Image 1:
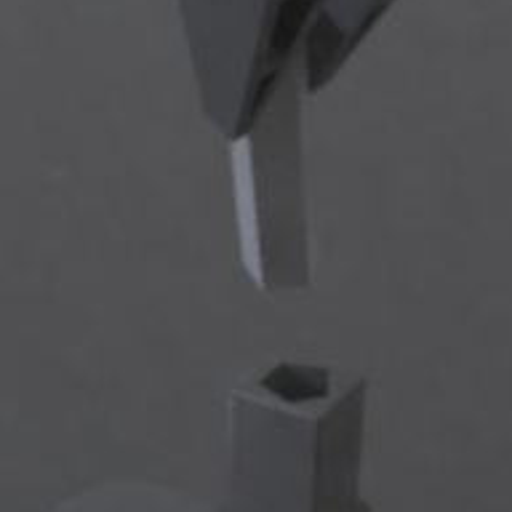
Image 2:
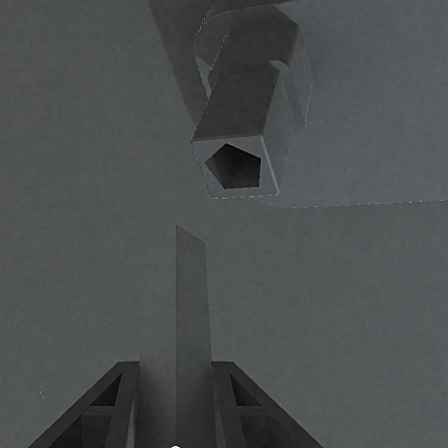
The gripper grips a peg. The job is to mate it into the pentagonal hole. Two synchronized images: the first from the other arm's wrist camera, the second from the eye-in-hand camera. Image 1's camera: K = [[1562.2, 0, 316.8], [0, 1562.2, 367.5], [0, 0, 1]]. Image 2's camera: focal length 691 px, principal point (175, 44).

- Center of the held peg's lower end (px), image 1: (282, 266)
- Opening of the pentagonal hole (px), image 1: (299, 382)
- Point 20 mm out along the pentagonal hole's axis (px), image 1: (305, 249)
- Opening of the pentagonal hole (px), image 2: (234, 168)
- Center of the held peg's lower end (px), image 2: (175, 249)
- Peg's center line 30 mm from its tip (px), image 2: (175, 381)
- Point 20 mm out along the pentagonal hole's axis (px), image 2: (209, 247)
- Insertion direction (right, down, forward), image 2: [0.27, -0.49, 0.83]
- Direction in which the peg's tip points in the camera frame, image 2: [0.00, -0.36, 0.93]
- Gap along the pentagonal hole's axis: 9.7 mm
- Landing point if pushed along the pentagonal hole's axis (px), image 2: (189, 213)
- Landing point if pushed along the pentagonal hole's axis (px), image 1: (280, 326)
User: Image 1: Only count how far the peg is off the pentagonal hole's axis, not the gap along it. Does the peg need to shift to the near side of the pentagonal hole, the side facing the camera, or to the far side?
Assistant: near
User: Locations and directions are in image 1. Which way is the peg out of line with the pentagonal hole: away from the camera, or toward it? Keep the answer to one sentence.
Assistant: It is out of line away from the camera.
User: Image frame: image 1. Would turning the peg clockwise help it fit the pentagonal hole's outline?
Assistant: No.
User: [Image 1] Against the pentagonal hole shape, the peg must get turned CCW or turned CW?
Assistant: CCW
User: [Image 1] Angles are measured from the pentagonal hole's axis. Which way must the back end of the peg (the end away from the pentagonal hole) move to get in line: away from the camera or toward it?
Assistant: Away from the camera
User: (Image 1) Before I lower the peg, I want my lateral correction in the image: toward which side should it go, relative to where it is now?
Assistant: The right.
